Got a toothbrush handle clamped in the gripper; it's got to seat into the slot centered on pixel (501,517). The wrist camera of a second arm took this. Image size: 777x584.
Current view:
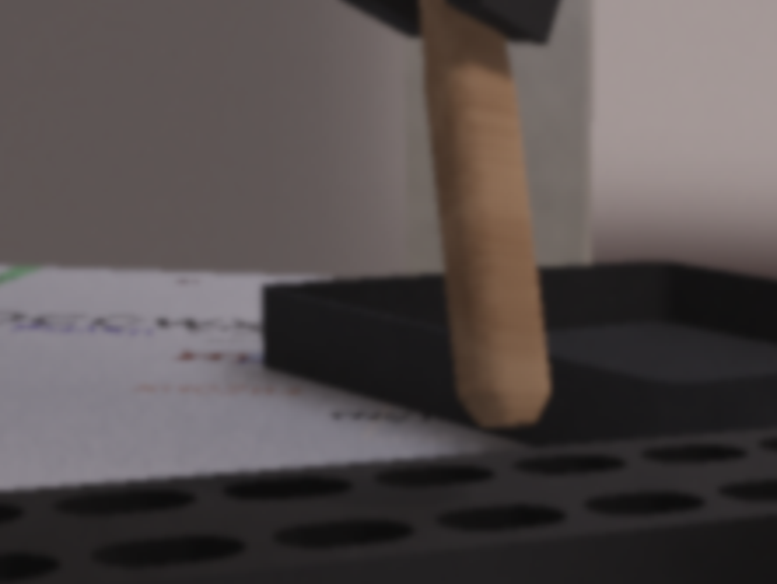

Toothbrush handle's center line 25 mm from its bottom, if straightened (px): (508, 236)
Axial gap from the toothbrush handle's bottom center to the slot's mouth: 10.6 mm

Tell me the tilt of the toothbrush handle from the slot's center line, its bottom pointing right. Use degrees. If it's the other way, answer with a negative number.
6.3

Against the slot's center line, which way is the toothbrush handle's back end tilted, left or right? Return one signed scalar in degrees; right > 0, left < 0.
-6.3

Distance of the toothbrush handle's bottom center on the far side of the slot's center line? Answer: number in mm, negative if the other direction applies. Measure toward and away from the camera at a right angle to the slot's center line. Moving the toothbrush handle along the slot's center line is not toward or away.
8.6

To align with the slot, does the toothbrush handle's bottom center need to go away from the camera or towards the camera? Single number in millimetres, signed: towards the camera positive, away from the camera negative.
8.6

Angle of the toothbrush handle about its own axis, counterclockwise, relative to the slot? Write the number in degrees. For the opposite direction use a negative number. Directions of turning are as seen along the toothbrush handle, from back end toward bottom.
24.9
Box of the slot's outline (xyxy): [434, 504, 567, 531]

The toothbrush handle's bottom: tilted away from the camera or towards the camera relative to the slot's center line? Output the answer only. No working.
Towards

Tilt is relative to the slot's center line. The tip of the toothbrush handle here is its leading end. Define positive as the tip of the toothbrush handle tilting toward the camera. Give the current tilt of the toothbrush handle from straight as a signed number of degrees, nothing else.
16.5
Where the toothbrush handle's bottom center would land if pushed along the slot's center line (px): (508, 501)
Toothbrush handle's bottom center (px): (508, 424)
